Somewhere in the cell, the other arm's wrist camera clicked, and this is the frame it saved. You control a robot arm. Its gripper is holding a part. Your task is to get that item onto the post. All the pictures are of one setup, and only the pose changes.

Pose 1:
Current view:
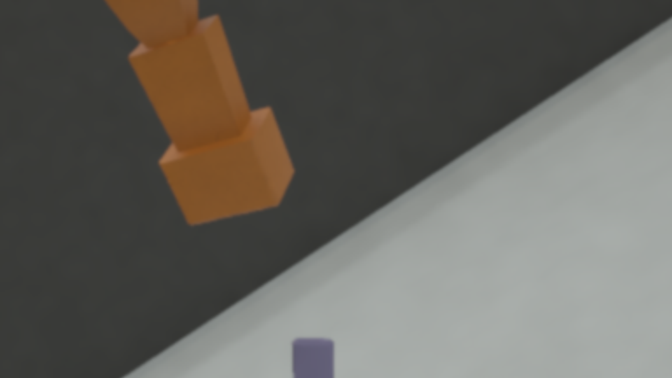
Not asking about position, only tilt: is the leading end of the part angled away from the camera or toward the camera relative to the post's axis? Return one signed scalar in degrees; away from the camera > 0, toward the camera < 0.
10
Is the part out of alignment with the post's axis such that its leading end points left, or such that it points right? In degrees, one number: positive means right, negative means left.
19
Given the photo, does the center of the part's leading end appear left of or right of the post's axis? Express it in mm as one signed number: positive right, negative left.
-9.9
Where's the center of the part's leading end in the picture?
(242, 198)
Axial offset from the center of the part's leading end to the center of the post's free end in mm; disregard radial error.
21.6 mm

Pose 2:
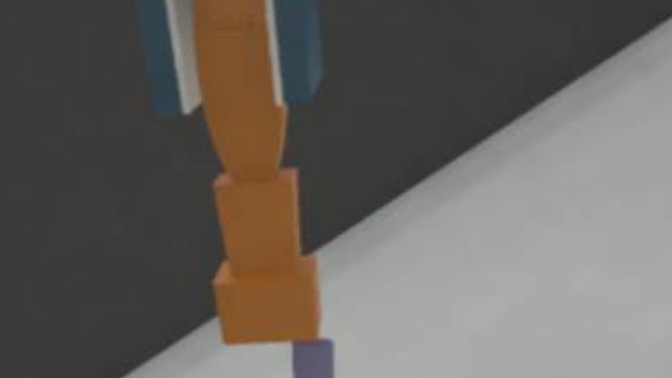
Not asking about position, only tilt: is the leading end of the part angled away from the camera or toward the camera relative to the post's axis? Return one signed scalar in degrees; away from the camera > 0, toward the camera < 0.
1
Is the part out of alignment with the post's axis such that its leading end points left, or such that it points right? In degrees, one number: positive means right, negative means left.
4
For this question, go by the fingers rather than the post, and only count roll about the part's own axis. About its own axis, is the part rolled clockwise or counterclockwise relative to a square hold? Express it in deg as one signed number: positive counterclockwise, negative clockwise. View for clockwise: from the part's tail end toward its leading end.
0
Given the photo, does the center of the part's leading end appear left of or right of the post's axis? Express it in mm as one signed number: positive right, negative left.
-6.1
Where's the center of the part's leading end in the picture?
(273, 330)
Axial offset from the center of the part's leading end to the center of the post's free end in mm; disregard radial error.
1.8 mm

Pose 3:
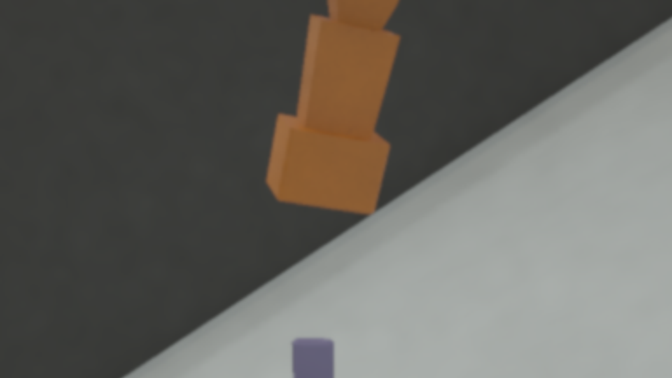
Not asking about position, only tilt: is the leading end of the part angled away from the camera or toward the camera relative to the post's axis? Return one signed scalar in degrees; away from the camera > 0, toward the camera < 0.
0
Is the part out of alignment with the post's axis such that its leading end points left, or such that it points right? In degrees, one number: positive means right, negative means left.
-13
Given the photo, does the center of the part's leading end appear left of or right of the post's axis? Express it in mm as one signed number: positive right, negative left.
1.2
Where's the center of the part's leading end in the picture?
(319, 198)
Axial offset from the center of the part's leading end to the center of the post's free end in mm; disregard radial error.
20.8 mm

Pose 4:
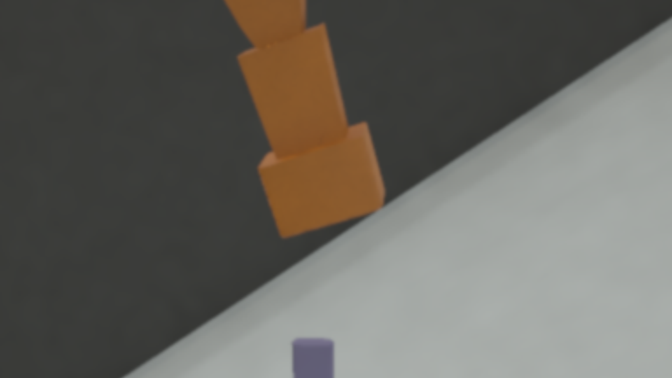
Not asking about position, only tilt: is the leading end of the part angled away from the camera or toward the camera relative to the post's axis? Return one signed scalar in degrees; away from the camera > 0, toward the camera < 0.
-1
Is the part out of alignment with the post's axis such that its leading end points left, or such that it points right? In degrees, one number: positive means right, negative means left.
17
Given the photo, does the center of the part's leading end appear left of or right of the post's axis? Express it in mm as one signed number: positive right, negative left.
3.3
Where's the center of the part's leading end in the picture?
(334, 214)
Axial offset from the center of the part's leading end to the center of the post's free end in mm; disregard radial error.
20.1 mm

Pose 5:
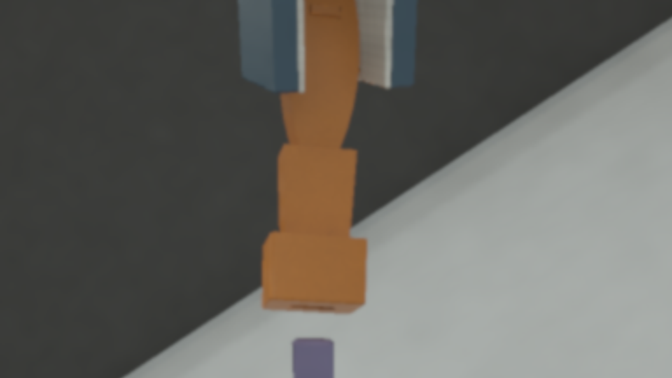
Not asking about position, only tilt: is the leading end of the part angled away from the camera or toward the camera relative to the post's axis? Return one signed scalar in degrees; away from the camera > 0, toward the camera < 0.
-30
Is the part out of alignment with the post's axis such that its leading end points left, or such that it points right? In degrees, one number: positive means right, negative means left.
-3
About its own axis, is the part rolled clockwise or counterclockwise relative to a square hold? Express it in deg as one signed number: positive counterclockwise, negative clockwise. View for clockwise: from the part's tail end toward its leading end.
-3
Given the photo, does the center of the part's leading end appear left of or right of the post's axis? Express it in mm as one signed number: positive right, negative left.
0.0
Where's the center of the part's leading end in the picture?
(312, 307)
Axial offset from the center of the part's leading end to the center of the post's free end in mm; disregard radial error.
5.2 mm

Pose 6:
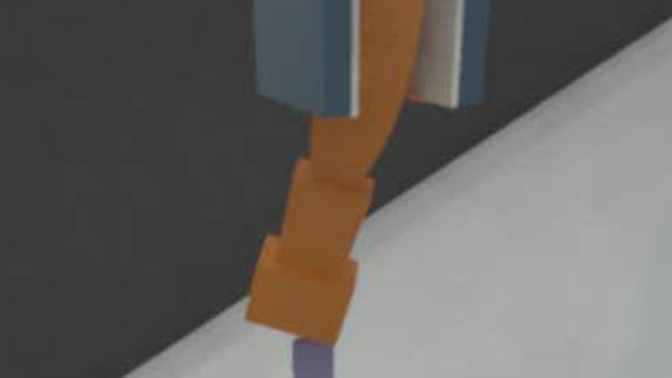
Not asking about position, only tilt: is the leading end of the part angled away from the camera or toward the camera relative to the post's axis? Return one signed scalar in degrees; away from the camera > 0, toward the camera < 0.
11
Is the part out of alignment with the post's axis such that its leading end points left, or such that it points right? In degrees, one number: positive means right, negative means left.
-16
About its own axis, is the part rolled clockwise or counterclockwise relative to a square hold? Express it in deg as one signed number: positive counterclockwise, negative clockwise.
-30
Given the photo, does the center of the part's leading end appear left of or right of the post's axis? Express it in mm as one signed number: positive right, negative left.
-2.9
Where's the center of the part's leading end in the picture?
(293, 318)
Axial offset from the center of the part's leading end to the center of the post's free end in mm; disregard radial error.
3.1 mm

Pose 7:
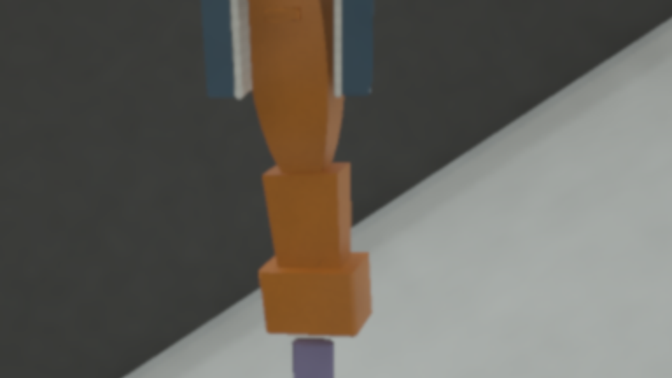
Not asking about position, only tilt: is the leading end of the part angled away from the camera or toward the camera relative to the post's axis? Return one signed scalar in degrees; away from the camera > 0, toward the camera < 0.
0
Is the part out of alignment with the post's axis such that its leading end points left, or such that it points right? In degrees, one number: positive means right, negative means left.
4
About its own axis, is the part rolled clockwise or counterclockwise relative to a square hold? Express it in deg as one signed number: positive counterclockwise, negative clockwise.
-14
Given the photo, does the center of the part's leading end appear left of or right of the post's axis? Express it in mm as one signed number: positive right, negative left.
1.1
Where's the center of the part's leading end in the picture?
(319, 323)
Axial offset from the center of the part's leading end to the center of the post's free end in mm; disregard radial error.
2.4 mm

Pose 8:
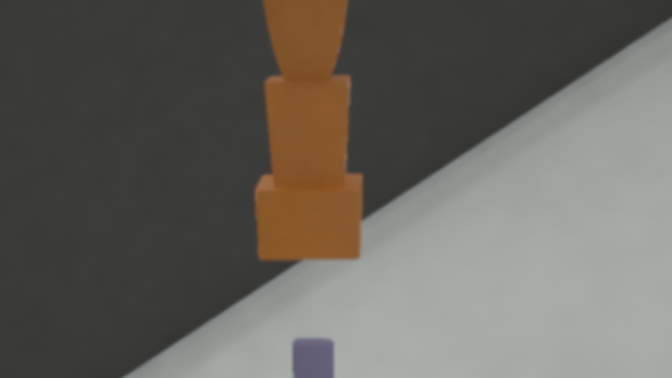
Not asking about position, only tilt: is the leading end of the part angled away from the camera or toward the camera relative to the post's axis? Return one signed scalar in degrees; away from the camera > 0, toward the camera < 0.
0
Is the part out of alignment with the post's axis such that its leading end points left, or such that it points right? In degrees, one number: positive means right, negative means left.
0
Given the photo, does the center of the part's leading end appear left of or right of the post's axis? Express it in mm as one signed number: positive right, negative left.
0.0
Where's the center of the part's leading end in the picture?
(311, 250)
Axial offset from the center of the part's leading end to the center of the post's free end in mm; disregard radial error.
14.2 mm
